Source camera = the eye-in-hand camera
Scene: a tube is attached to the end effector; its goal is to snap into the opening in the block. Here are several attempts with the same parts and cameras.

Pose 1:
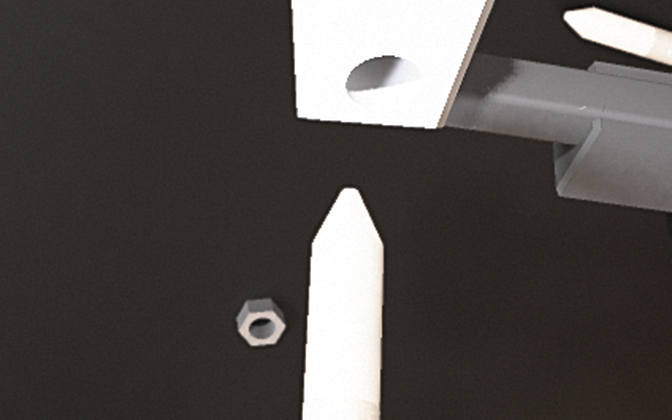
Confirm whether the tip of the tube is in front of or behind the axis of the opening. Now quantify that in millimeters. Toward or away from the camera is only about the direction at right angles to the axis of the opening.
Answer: 11.7 mm behind
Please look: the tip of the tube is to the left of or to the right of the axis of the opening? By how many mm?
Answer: 6.8 mm left
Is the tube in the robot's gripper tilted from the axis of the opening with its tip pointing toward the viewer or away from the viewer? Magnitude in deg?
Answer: 1° toward
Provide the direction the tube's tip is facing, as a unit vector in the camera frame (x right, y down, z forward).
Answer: [0.03, -0.94, 0.35]
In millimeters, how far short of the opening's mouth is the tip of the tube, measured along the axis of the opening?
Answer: 11.2 mm

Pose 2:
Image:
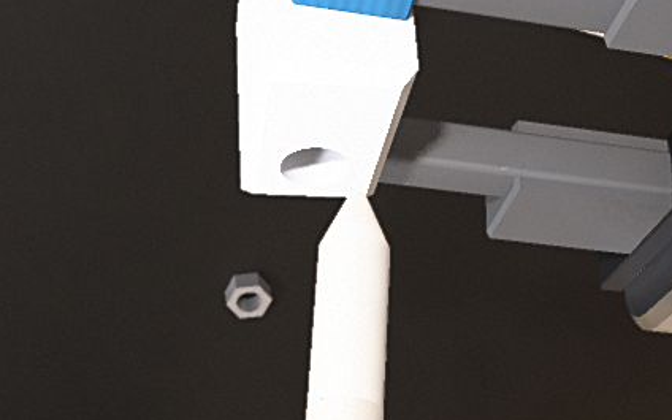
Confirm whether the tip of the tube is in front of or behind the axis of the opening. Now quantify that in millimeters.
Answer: 8.0 mm in front
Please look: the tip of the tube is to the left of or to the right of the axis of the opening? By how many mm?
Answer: 7.0 mm right
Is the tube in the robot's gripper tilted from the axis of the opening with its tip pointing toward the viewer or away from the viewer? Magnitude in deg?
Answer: 4° away
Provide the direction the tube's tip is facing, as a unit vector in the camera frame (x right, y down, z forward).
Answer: [0.05, -0.93, 0.36]
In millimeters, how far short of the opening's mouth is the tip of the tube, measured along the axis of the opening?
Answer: 11.1 mm

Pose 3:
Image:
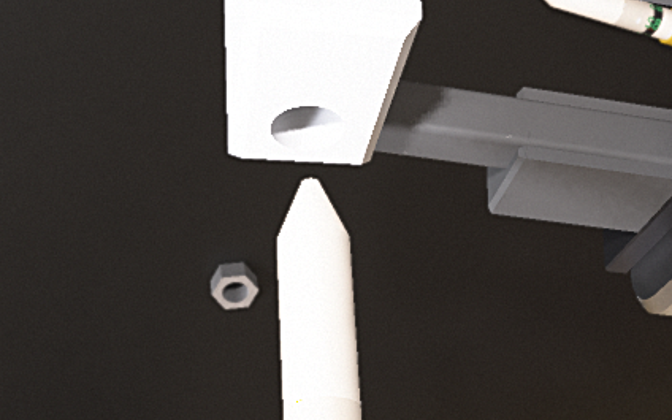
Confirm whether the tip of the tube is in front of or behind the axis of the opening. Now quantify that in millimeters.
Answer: 0.0 mm
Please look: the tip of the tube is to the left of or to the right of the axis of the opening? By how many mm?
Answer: 0.0 mm
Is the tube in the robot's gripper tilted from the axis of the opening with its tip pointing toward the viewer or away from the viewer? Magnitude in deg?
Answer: 0°
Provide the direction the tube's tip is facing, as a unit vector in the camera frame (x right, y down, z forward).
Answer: [-0.06, -0.95, 0.29]
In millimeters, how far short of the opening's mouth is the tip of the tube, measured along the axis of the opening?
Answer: 10.1 mm
